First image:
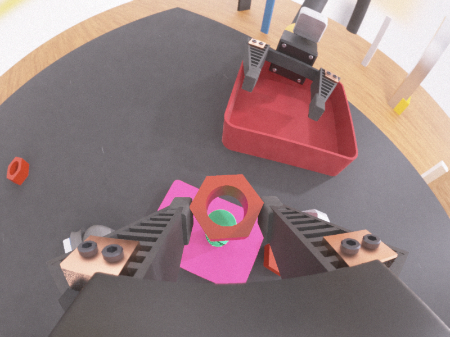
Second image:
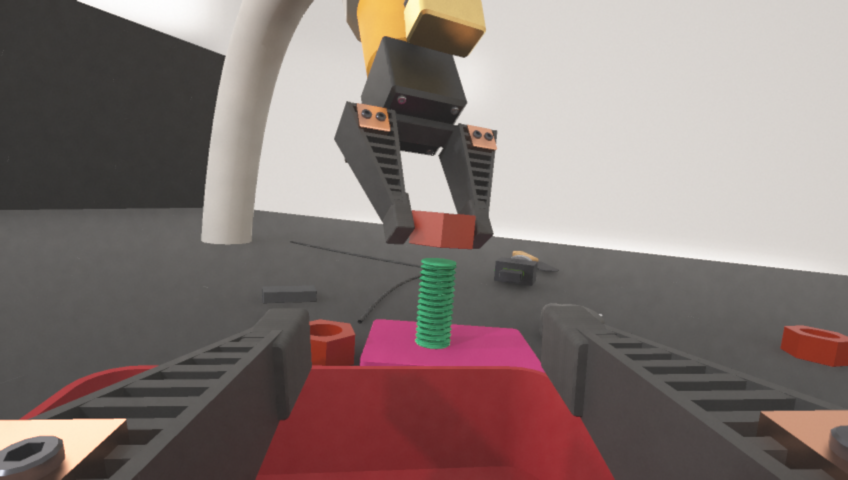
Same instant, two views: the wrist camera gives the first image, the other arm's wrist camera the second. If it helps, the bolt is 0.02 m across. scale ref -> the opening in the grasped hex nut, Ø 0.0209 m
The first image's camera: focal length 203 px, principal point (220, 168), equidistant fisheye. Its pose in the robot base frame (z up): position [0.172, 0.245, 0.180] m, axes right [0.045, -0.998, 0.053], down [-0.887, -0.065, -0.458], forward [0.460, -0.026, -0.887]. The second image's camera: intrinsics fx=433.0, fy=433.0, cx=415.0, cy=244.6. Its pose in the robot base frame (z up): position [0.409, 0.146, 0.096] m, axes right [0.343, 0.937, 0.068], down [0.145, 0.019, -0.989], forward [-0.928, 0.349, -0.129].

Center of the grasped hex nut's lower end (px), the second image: (440, 245)
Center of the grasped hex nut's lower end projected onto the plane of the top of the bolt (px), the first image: (224, 216)
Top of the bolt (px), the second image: (438, 260)
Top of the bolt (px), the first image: (220, 224)

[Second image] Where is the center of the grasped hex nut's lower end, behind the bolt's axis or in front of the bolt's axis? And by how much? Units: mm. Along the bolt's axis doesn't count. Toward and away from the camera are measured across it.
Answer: 5.5 mm in front

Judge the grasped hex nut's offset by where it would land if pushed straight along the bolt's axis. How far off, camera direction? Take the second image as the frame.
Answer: 5.5 mm too close to the camera.
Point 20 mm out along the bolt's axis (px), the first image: (222, 216)
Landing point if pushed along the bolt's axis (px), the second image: (439, 262)
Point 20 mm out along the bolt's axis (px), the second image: (441, 224)
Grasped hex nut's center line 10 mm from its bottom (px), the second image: (442, 226)
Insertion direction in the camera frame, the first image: [-0.05, 0.46, 0.89]
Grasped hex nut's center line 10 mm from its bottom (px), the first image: (226, 208)
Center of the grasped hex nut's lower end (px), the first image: (225, 212)

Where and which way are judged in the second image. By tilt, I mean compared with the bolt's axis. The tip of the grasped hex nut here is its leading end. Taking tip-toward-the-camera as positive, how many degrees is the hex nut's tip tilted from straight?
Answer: 3 degrees

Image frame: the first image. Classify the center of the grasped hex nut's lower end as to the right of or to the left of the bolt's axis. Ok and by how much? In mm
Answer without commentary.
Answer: 2.2 mm right

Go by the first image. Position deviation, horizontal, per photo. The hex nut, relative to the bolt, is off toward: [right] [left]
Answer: Right
